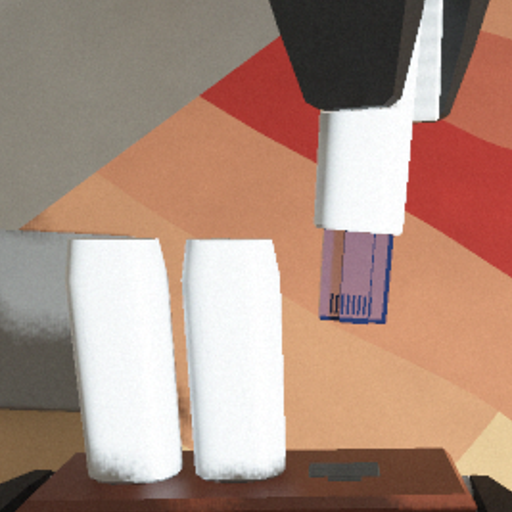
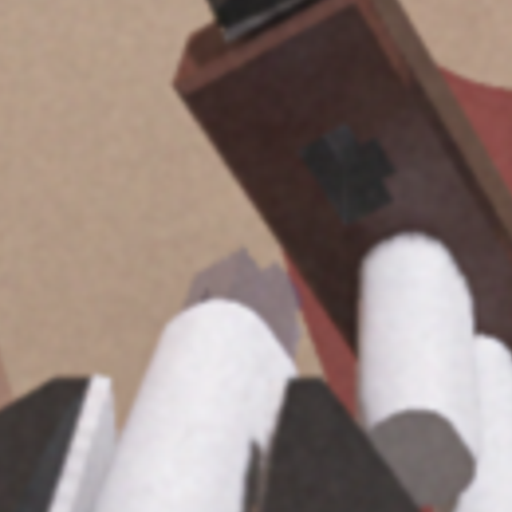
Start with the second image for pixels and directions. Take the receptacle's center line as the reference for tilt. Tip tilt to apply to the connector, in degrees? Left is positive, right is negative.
+3.3°
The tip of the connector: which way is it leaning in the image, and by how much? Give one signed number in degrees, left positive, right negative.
-3.3°
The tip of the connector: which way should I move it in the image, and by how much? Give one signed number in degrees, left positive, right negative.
3.3°
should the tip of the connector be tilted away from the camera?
no
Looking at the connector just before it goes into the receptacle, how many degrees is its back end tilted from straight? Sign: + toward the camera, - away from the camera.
+3.0°
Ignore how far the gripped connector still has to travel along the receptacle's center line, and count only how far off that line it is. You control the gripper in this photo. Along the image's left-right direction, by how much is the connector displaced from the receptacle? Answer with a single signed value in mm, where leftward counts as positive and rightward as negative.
+9.7 mm
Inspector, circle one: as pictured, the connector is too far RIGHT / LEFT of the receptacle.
Left
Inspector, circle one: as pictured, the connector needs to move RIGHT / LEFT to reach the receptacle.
Right
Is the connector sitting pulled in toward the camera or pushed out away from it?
Pushed out away from the camera, 5.2 mm.
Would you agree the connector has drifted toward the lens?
No
